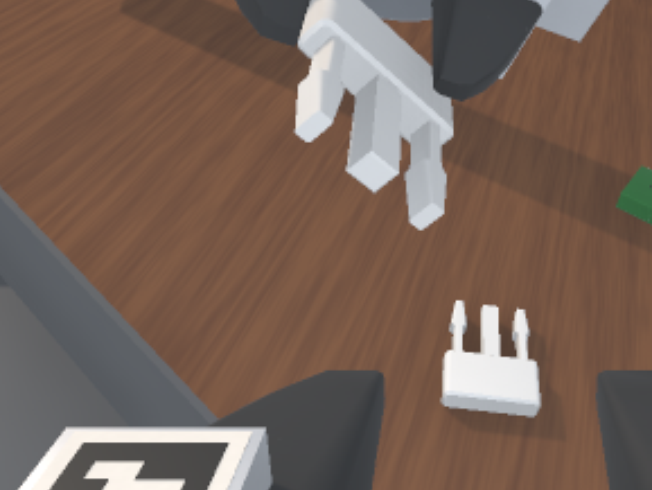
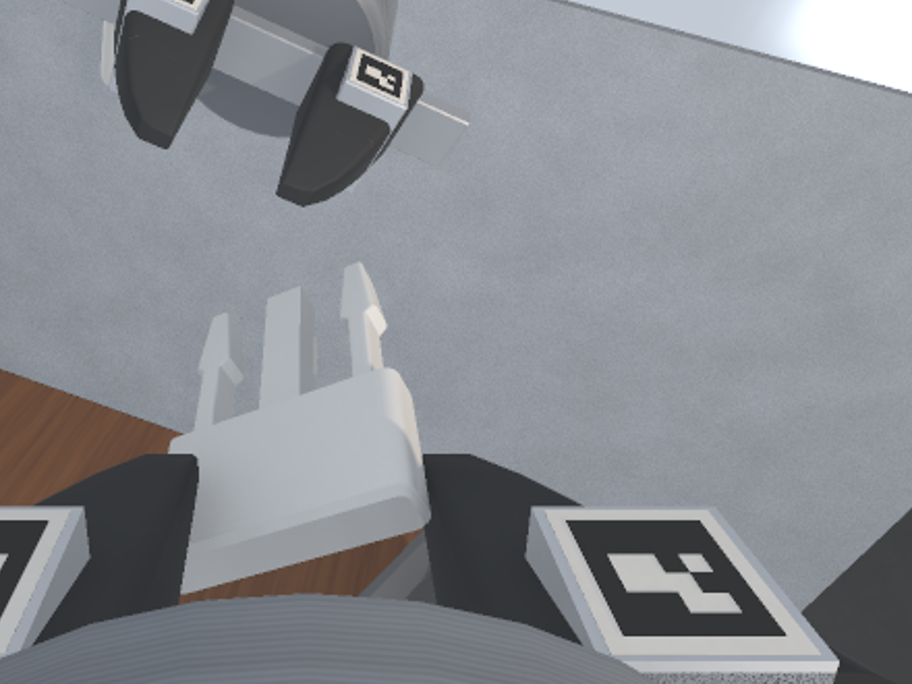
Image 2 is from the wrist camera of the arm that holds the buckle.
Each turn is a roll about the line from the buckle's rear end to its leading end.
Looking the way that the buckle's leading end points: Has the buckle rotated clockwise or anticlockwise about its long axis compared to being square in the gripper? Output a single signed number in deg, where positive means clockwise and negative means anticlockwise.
-26
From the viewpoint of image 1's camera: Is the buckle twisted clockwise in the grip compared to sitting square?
Yes
